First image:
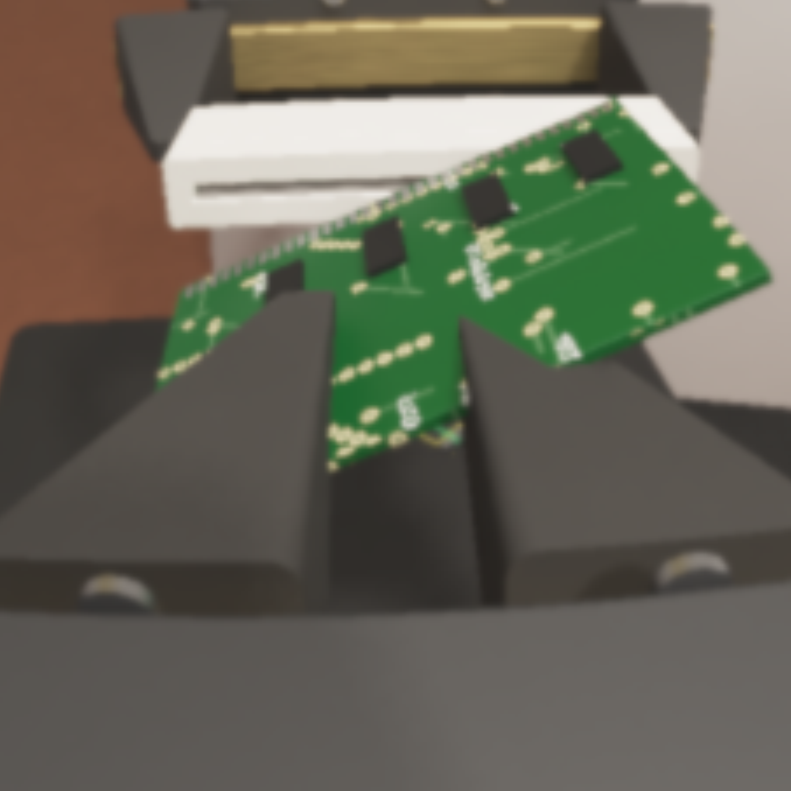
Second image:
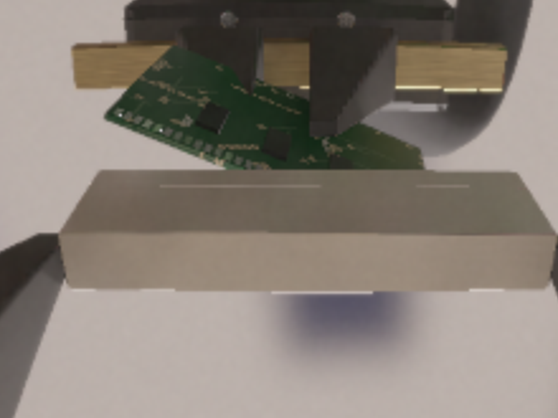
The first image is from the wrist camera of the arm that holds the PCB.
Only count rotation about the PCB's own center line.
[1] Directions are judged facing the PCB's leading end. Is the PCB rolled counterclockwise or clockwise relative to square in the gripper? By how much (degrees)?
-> clockwise, 23°

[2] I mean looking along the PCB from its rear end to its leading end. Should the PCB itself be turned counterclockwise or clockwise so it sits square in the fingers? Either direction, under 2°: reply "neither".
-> clockwise

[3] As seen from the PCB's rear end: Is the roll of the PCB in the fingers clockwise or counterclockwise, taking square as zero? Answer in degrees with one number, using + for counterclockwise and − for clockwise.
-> 23

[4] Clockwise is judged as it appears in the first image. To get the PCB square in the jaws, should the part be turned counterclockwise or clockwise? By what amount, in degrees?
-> clockwise, 23°
